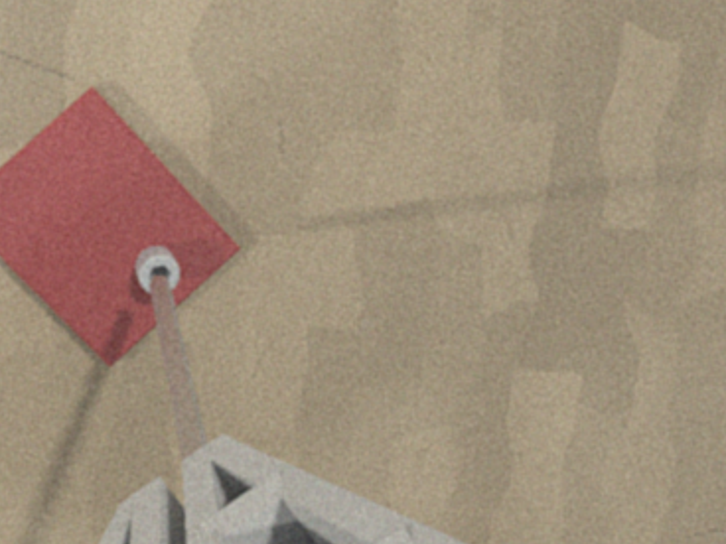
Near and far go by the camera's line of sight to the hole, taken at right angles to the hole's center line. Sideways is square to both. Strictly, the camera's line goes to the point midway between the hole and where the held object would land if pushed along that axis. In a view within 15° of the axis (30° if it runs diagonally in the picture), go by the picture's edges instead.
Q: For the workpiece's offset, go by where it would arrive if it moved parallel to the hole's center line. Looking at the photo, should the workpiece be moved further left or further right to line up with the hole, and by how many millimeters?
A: Further right, 0.6 mm
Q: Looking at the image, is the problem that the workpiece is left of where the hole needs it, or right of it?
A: It's left of it.
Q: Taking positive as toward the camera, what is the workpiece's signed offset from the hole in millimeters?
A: +2.2 mm
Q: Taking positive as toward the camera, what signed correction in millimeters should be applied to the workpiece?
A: -2.2 mm
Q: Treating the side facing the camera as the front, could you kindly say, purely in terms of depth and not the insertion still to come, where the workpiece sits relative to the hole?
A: In front of it
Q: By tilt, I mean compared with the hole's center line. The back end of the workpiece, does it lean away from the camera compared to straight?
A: Yes
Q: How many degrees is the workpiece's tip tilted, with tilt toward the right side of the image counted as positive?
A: 5°
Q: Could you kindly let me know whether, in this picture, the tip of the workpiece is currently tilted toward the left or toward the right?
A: The tip is tilted toward the right.
